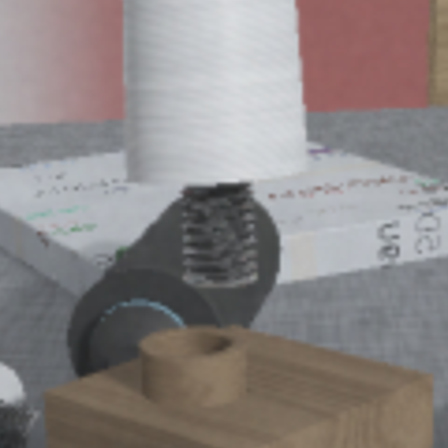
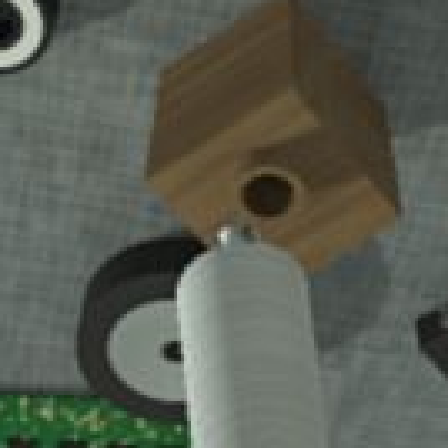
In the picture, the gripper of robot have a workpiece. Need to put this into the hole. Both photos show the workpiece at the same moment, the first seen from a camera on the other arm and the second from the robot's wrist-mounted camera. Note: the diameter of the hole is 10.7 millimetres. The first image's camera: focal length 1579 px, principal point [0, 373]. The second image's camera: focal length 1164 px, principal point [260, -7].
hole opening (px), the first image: [192, 342]
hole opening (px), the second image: [268, 196]
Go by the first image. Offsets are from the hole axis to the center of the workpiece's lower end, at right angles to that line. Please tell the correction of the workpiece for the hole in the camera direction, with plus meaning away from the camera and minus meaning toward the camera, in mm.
+5.6 mm
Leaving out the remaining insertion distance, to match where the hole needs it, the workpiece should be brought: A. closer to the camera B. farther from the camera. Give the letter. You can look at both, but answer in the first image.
B
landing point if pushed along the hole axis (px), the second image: [237, 209]
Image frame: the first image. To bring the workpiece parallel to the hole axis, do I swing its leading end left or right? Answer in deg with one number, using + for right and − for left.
-1
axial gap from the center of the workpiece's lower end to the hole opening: 10.2 mm
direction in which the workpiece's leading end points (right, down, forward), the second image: [-0.09, -0.45, 0.89]
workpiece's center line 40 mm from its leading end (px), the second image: [255, 402]
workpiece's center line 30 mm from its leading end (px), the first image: [210, 50]
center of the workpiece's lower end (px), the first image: [221, 281]
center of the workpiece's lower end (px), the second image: [236, 242]
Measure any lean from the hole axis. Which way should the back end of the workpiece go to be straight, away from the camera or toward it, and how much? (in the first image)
Toward the camera, 6 degrees.
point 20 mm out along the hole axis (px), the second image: [268, 264]
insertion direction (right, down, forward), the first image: [0.07, 0.94, 0.32]
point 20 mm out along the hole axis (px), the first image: [188, 200]
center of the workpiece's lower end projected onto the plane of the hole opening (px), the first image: [223, 354]
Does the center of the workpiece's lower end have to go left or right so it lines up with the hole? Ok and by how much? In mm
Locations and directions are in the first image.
left, 4.1 mm
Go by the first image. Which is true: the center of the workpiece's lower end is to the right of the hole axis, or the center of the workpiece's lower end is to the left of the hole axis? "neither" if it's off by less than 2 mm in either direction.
right
